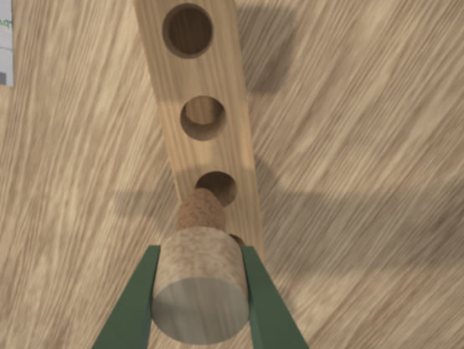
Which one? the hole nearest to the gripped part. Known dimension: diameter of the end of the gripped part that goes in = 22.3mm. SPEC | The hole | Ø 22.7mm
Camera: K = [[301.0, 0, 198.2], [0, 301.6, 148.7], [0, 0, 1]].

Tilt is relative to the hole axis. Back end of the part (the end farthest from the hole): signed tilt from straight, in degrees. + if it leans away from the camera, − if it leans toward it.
2°

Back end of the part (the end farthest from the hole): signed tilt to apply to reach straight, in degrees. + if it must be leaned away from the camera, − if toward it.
-2°

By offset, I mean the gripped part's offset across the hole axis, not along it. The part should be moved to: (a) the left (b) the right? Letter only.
b

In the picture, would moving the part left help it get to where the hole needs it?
No

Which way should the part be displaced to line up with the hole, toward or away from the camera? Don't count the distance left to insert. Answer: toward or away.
toward

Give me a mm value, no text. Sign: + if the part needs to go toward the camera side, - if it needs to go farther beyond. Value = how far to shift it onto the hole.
3

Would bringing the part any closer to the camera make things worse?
No
